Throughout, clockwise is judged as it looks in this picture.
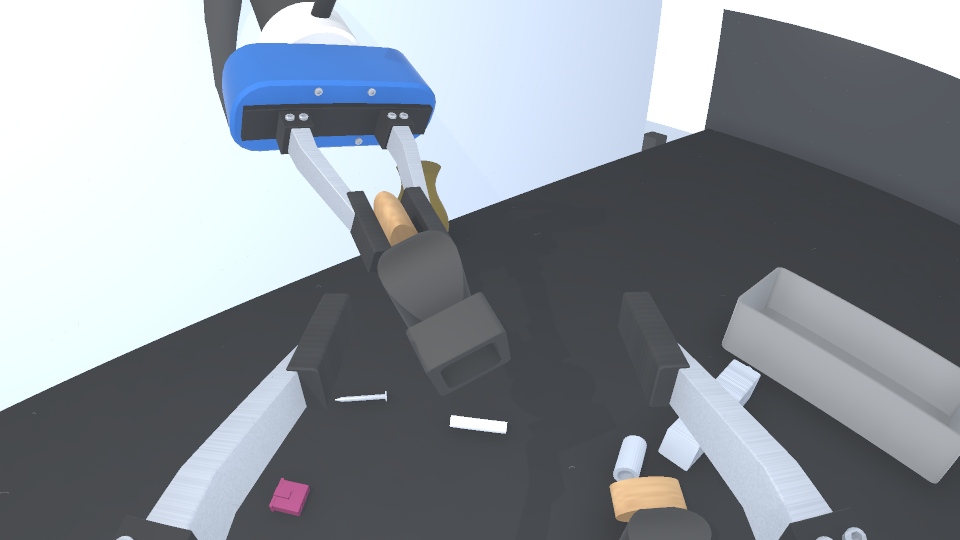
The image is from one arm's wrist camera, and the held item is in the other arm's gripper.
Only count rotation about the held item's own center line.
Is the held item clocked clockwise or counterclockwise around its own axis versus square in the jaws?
Counterclockwise

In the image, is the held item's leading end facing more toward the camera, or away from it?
Toward
